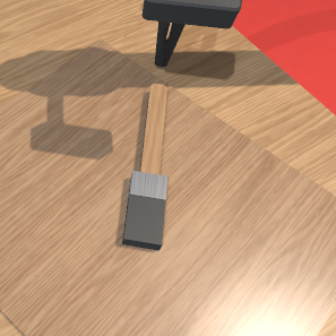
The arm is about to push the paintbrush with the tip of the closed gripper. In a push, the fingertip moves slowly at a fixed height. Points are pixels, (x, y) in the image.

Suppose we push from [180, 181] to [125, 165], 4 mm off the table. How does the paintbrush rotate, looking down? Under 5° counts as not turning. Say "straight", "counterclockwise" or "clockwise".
clockwise
